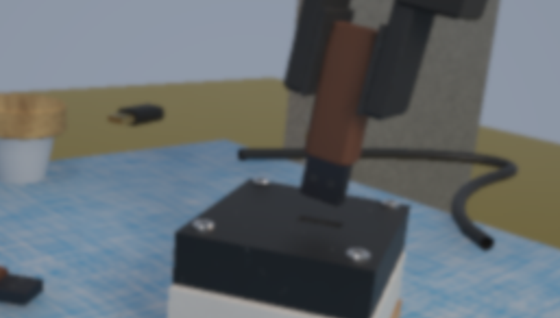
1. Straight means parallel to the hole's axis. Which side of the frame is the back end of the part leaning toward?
Right
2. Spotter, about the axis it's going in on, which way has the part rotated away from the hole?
Clockwise
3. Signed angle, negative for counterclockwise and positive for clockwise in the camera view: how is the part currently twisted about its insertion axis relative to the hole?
12°
